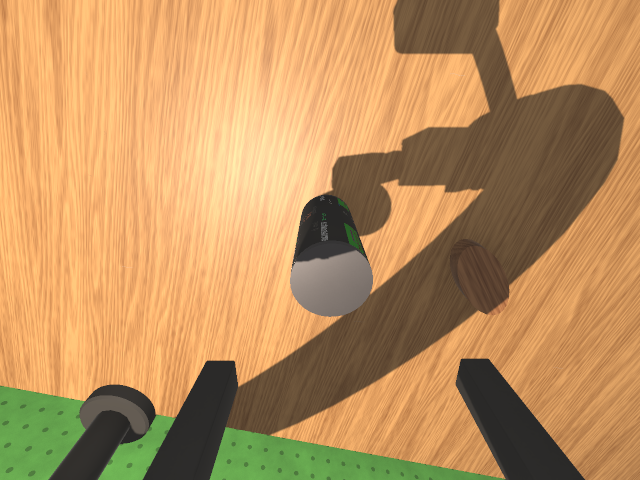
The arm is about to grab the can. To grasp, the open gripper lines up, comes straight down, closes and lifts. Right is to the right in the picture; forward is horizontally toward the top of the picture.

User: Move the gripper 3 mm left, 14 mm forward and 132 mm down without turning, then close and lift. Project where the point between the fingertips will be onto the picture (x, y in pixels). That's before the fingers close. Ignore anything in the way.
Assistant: (327, 221)

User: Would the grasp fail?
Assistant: Yes

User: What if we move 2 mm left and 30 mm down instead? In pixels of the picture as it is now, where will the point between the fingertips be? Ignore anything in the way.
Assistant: (336, 320)

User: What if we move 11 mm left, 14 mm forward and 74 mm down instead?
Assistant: (316, 251)
